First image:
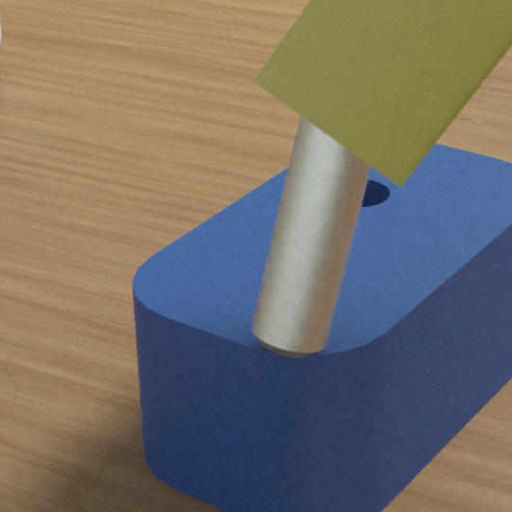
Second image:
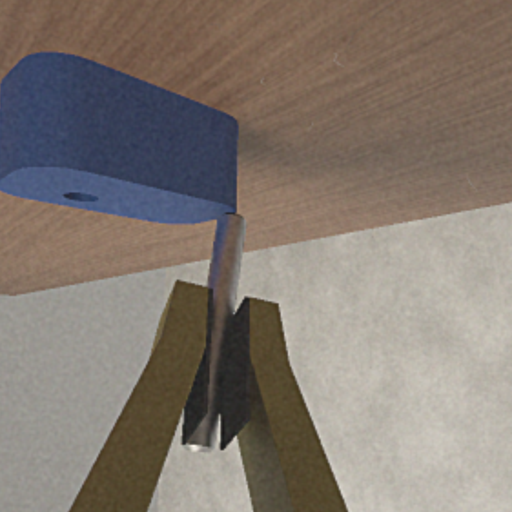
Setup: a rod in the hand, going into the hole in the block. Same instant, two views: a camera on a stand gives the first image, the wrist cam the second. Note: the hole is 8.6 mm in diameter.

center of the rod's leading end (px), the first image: (286, 345)
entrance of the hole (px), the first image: (357, 192)
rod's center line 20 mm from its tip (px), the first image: (328, 173)
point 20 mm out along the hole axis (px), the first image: (357, 51)
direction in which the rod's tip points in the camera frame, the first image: [-0.21, 0.94, 0.28]
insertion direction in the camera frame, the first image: [0.04, 0.91, 0.41]
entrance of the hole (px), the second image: (81, 197)
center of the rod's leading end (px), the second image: (232, 217)
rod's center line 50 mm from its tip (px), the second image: (205, 396)
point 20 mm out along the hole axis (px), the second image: (77, 276)
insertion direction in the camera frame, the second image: [0.02, -1.00, 0.06]
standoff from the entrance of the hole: 1 mm
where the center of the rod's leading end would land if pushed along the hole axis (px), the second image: (232, 214)
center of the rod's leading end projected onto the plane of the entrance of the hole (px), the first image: (286, 352)
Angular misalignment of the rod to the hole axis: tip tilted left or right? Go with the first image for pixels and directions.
left
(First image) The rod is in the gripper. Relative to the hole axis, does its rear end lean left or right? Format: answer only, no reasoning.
right
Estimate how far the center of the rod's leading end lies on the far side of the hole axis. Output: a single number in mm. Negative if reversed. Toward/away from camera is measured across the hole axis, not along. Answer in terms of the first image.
-39
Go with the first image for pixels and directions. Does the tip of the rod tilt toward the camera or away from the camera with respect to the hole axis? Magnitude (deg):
toward, 9 deg
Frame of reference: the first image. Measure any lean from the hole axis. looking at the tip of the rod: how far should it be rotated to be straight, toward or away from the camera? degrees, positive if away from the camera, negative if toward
+9°
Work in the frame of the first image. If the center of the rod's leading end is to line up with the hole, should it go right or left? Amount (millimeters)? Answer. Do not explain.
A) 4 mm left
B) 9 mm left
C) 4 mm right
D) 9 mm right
D
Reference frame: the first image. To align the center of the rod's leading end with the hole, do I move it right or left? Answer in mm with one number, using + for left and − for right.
-9
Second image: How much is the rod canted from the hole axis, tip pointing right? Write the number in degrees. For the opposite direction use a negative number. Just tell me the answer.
8
